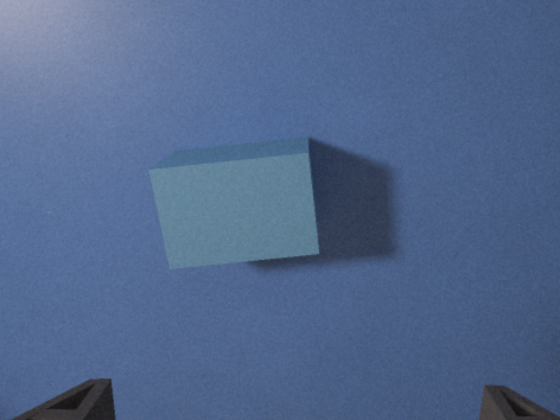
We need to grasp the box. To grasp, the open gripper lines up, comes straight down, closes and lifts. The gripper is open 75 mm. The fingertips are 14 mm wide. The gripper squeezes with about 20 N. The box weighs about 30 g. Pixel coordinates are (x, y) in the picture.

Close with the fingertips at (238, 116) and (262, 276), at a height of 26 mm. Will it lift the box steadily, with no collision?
Yes
